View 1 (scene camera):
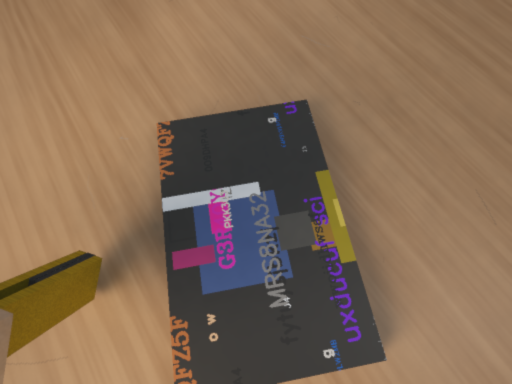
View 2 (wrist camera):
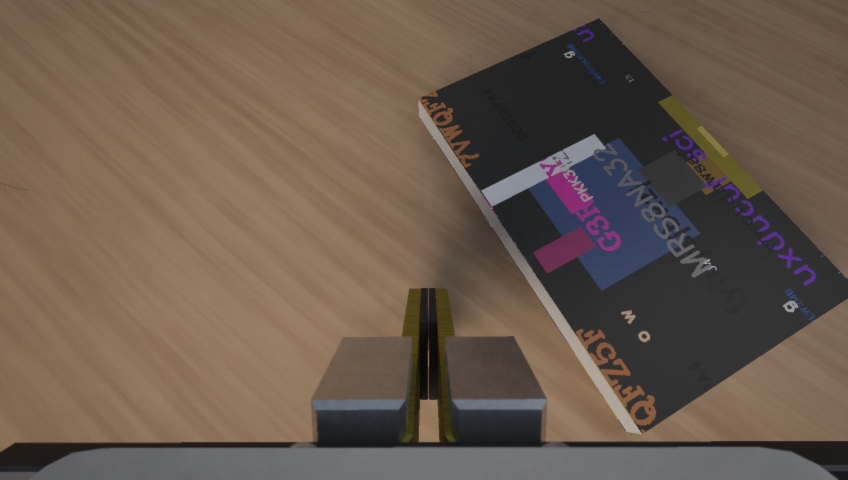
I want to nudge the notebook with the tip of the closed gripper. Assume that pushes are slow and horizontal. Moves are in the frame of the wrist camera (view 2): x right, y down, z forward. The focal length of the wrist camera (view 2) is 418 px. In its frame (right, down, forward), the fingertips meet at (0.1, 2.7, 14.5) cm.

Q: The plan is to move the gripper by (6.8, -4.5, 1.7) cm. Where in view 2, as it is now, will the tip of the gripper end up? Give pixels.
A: (604, 196)

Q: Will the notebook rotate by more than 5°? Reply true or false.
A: false
